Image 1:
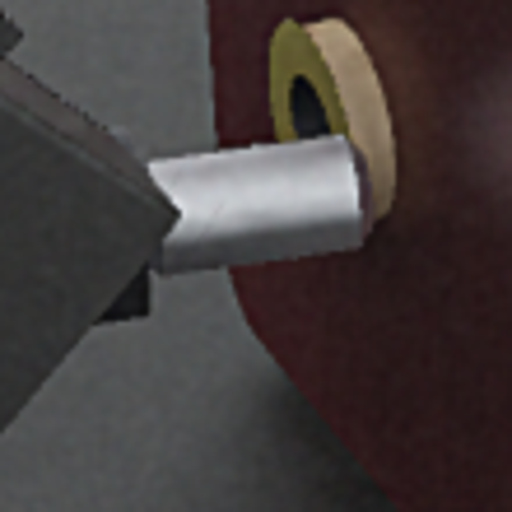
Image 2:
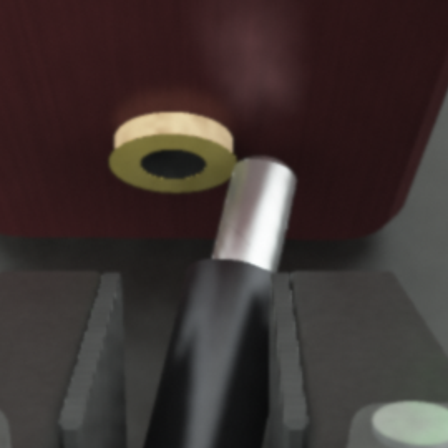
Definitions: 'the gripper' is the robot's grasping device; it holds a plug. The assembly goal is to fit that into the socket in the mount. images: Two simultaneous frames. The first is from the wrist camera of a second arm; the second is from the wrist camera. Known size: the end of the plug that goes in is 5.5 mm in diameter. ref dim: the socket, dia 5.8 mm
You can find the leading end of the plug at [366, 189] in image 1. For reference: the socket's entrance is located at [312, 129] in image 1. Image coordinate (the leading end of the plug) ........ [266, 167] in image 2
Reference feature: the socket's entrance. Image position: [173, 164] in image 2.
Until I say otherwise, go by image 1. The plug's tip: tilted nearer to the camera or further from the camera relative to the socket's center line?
nearer
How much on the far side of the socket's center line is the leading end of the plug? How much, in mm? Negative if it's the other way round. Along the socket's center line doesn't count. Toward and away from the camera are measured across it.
-7.4
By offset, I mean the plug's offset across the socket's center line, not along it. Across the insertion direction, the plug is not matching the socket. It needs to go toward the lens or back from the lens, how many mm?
Back from the lens, 7.4 mm.
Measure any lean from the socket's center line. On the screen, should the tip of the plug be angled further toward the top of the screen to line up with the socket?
Yes
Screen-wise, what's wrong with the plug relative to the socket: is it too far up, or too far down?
It's too far down on the screen.
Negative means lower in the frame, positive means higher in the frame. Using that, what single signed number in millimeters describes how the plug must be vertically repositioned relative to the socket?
+3.5 mm
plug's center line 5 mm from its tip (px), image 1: [262, 204]
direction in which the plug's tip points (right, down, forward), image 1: [0.94, -0.12, 0.31]
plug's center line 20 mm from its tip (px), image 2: [216, 385]
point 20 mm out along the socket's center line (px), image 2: [167, 386]
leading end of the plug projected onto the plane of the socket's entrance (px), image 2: [266, 161]
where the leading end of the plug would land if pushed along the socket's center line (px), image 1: [376, 186]
